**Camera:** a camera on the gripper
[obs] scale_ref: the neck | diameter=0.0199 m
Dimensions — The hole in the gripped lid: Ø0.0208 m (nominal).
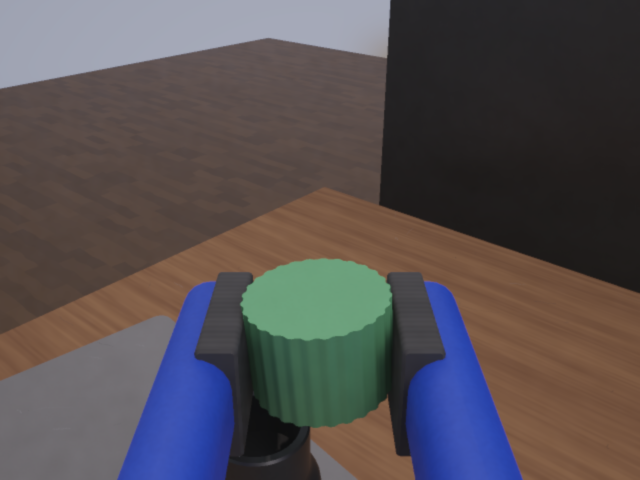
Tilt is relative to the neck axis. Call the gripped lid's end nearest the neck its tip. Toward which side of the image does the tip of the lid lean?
Right
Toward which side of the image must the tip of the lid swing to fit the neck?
Left
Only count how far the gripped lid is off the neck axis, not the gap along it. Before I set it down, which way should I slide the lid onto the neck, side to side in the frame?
Left
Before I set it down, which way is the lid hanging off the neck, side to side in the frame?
Right
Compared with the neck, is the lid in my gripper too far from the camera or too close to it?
It's too close to the camera.
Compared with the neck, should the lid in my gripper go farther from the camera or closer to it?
It should go farther from the camera.
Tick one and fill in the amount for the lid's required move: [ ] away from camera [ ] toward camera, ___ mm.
Away from camera, 1.8 mm
